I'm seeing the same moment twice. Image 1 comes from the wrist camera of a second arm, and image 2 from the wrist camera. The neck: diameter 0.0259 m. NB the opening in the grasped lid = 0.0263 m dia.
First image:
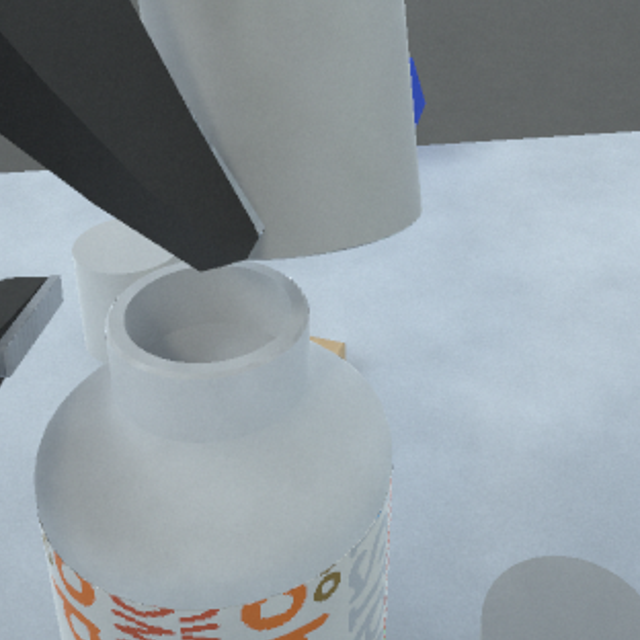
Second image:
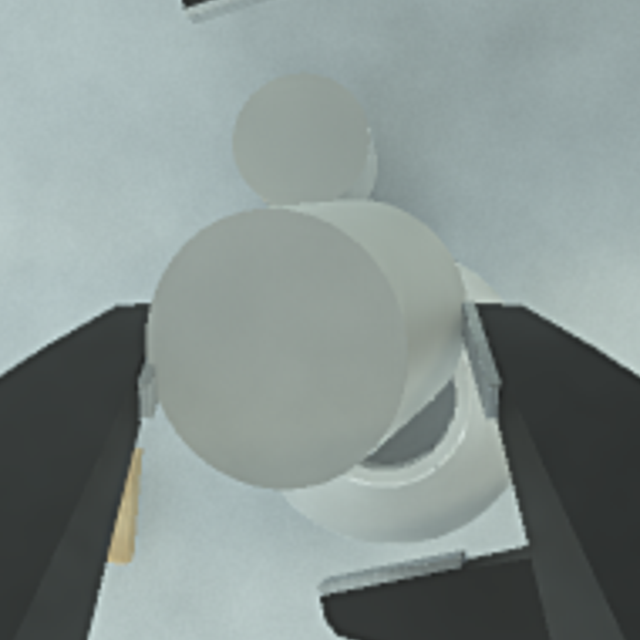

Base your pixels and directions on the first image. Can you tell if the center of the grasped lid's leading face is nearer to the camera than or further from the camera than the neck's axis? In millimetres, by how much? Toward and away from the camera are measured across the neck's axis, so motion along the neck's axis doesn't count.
Nearer, 2 mm
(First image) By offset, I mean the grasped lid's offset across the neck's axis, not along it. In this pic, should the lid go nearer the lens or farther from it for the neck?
Farther
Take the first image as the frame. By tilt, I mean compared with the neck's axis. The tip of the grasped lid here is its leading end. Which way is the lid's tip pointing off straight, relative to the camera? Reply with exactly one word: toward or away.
toward
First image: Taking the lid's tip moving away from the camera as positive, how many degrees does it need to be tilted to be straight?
16°
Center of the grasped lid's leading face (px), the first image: (298, 222)
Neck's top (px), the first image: (208, 310)
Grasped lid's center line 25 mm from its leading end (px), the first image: (274, 16)
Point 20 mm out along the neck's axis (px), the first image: (199, 171)
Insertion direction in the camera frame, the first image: [-0.02, 0.89, 0.45]
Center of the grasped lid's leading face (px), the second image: (358, 311)
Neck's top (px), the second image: (382, 395)
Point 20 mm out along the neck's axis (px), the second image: (375, 399)
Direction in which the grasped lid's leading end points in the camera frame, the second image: [0.33, -0.01, 0.94]
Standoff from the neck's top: 13 mm
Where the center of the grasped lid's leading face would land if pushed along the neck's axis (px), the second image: (364, 316)
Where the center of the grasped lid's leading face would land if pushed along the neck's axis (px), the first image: (299, 312)
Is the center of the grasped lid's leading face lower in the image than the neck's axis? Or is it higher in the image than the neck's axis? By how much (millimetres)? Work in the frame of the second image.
Higher, 11 mm
